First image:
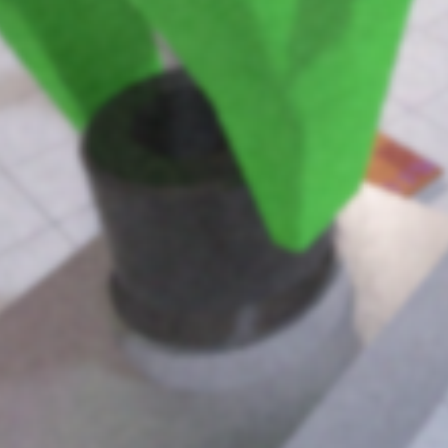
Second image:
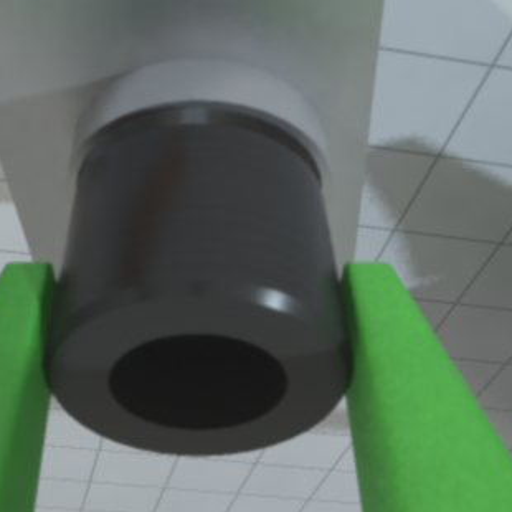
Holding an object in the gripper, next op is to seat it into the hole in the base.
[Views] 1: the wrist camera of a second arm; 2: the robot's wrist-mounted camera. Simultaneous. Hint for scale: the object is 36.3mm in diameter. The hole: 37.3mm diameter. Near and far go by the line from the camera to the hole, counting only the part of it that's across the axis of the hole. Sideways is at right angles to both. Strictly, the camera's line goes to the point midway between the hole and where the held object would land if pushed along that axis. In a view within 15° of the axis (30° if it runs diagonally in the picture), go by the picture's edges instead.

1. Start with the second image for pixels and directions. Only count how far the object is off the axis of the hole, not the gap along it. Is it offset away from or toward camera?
Toward

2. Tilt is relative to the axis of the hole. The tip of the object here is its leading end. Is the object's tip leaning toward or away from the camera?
It's leaning away from the camera.

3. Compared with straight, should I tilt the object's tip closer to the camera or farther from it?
Closer to the camera.

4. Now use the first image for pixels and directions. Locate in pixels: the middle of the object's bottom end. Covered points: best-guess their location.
(225, 232)

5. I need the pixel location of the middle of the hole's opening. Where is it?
(223, 259)

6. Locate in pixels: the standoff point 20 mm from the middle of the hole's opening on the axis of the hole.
(198, 167)

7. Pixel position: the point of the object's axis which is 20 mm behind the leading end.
(204, 133)

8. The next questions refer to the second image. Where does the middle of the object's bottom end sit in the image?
(198, 214)

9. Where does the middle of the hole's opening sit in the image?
(198, 194)

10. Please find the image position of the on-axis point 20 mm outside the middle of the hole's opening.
(198, 330)

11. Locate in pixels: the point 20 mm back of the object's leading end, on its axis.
(198, 358)

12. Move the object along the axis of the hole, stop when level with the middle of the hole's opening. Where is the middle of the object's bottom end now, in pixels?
(198, 186)

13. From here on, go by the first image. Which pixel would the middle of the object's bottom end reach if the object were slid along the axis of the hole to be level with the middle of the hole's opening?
(230, 253)

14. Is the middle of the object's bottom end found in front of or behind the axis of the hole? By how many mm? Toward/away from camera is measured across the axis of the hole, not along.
Behind, 1 mm
